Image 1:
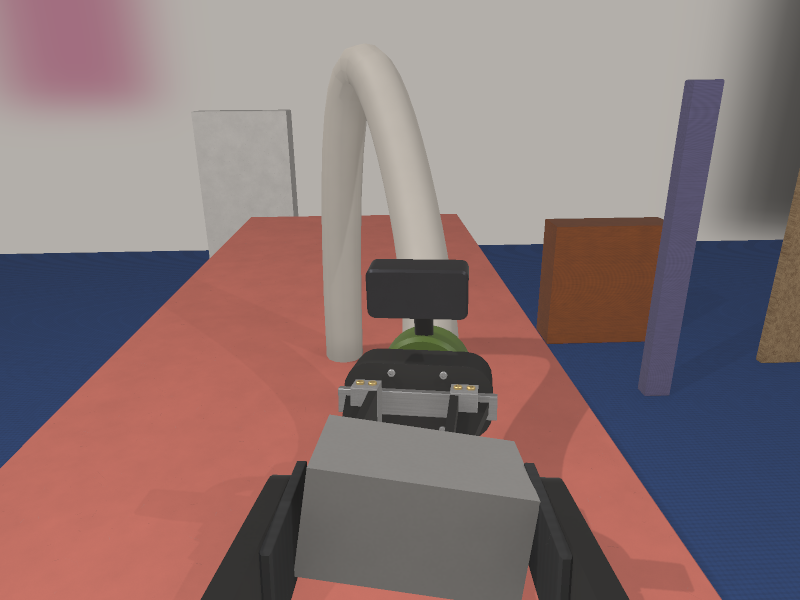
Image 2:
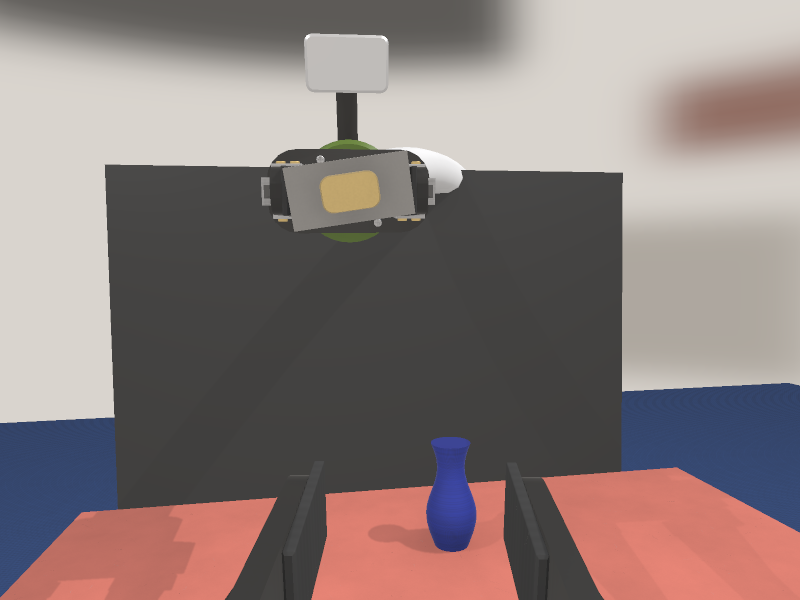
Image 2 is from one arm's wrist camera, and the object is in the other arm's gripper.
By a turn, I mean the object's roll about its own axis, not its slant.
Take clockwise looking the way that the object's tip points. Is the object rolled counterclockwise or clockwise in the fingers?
clockwise
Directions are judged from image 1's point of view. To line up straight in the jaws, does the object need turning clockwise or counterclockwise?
counterclockwise
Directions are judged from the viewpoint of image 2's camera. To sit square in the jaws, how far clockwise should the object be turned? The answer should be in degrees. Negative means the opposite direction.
+8
